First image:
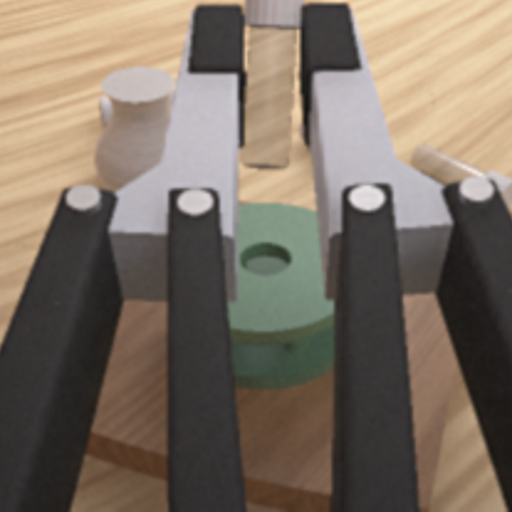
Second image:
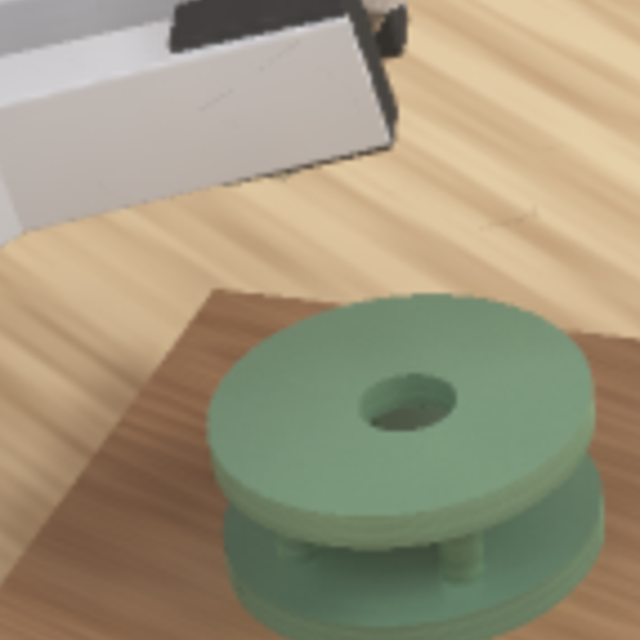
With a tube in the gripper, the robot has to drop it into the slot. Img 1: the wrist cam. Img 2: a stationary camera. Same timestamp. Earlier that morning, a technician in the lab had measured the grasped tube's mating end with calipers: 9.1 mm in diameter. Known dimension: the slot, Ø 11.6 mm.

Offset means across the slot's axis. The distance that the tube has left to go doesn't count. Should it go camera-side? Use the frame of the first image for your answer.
No.
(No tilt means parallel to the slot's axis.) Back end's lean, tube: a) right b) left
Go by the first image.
a
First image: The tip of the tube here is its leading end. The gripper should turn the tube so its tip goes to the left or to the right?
So the tip goes to the right.
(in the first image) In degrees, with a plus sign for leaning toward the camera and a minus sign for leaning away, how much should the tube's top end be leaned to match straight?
+29°
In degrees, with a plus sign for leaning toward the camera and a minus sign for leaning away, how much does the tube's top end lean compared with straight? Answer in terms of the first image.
-29°
